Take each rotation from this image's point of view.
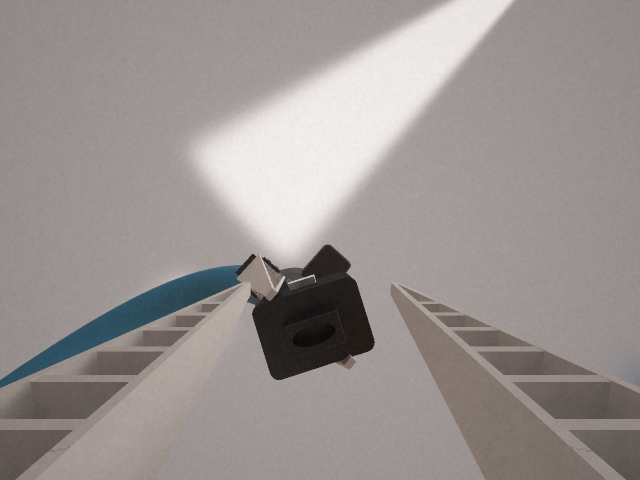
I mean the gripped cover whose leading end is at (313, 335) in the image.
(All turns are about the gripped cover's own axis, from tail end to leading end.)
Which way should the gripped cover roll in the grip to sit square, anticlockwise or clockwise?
Anticlockwise
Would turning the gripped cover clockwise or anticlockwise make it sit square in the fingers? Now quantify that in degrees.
Anticlockwise, 31°
